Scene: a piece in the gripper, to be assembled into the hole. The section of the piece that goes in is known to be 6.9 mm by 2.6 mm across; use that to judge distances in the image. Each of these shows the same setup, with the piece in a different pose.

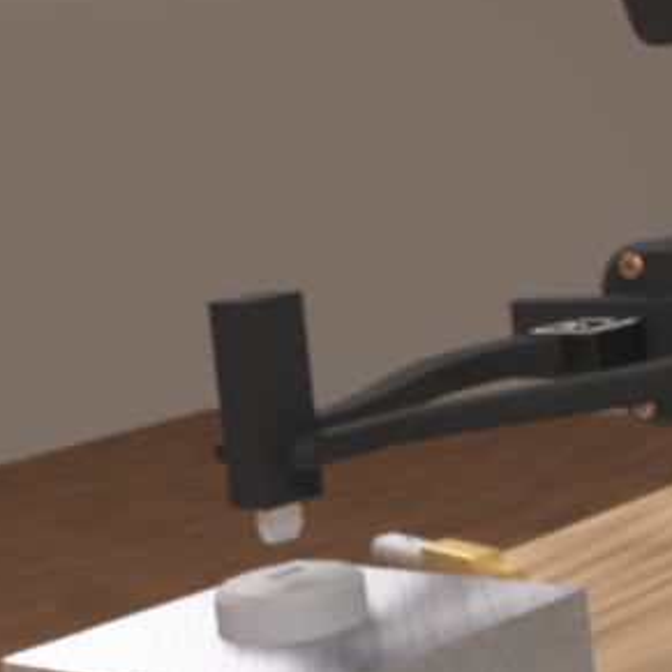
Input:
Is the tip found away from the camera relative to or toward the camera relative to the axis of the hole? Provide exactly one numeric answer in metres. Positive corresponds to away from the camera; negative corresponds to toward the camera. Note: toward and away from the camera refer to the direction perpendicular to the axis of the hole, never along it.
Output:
0.0000

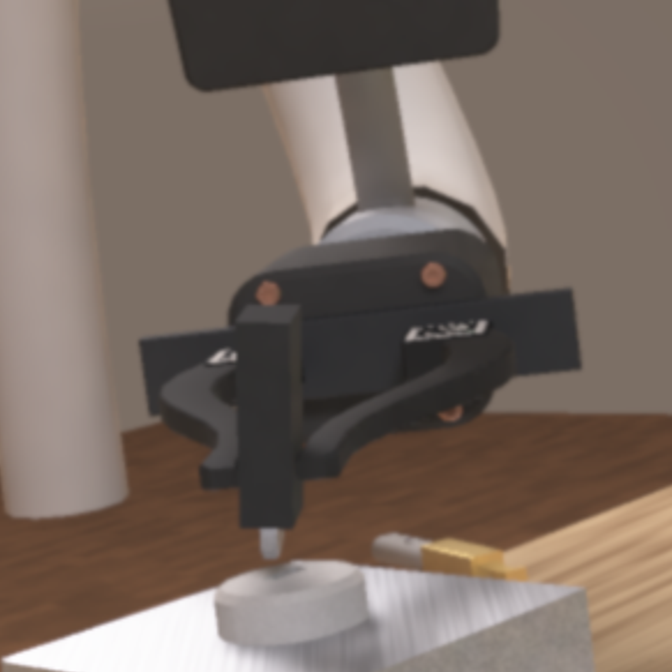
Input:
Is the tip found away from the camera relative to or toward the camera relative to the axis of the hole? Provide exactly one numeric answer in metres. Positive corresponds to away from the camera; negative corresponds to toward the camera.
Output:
-0.0012

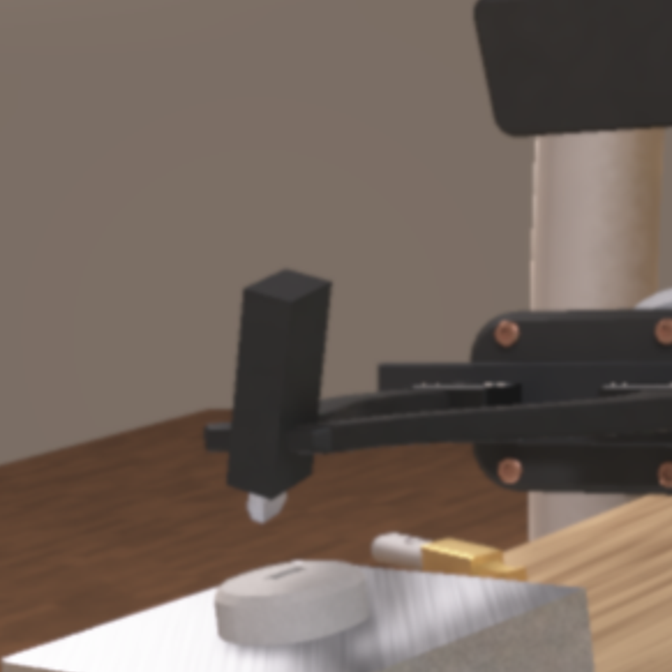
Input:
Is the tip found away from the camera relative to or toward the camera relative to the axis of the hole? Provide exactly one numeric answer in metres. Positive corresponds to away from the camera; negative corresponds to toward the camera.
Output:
0.0002
